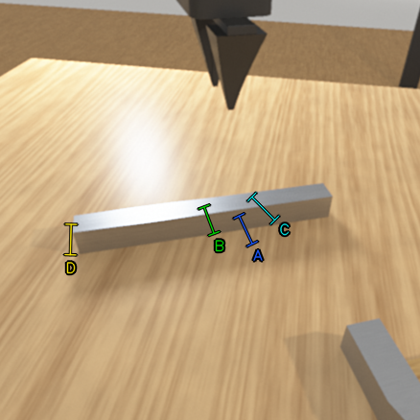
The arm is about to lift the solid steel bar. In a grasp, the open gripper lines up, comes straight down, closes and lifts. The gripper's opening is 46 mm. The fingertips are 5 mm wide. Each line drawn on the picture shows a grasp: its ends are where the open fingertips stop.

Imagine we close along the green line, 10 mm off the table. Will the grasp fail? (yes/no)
no
